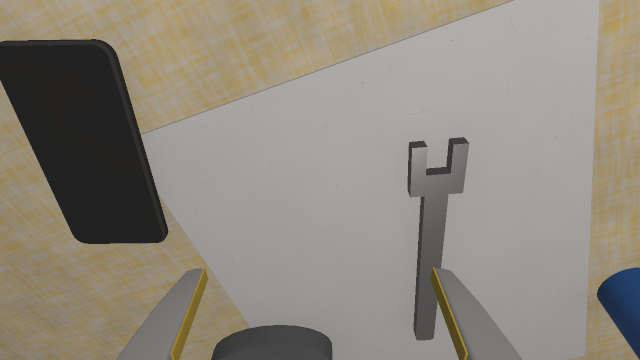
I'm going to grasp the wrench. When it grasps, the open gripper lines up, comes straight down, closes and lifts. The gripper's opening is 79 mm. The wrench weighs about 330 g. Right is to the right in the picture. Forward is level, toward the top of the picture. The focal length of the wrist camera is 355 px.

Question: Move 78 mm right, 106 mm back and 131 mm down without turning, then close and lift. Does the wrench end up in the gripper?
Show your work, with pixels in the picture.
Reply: Open fingertips: [366, 250] and [462, 249]
Their height above the table: 8 mm
Way in: clear.
The fingers overlap it by 3 mm from their tips.
Width at the pads: 17 mm
Once gripped, the pads press on it head-on.
Weight: about 330 g
Center of mass: [430, 247], 1 mm horizontally from the middle of where it's gripped
The pads can hold that.
Answer: Yes
